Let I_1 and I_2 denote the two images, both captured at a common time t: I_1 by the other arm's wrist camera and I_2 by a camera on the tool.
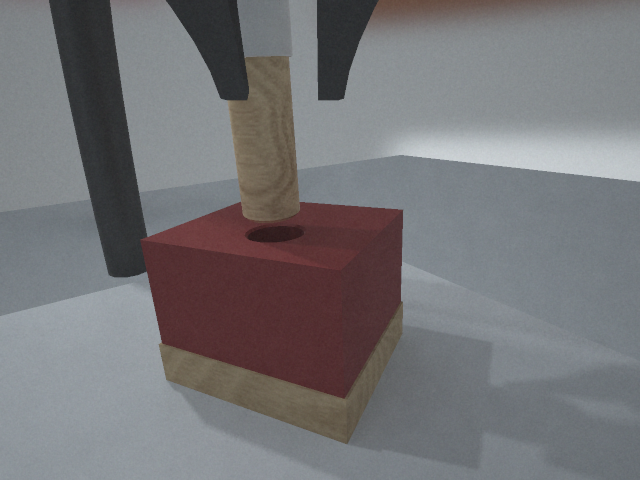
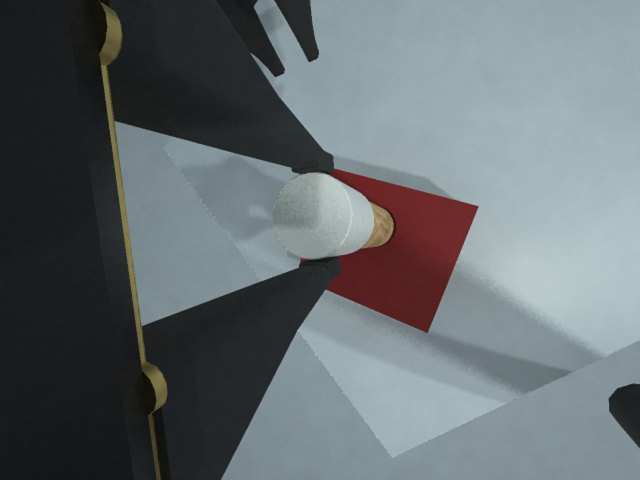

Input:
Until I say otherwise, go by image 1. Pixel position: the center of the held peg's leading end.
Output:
[272, 214]
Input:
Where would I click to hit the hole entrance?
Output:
[275, 232]
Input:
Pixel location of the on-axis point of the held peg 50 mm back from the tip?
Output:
[261, 117]
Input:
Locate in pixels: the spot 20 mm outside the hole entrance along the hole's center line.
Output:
[272, 196]
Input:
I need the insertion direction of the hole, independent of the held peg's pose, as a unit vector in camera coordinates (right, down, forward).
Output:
[0.04, 0.94, 0.33]
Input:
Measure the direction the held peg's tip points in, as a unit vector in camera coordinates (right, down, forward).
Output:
[0.05, 0.92, 0.40]
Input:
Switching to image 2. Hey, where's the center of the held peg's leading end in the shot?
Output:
[373, 226]
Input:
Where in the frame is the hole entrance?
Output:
[374, 226]
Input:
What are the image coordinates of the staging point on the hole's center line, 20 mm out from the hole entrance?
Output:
[368, 227]
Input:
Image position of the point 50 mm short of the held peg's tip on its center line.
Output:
[355, 223]
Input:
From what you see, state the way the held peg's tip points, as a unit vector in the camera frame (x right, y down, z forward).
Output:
[0.40, -0.03, 0.92]
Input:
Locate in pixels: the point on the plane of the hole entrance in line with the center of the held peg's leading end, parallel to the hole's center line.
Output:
[376, 226]
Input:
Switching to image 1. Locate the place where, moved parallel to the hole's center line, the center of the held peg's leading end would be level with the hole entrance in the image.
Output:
[273, 232]
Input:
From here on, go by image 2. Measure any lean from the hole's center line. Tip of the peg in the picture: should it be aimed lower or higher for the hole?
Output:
higher
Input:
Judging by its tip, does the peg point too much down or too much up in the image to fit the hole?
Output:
down
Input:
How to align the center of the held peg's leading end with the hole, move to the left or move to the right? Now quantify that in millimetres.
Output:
left, 1.3 mm
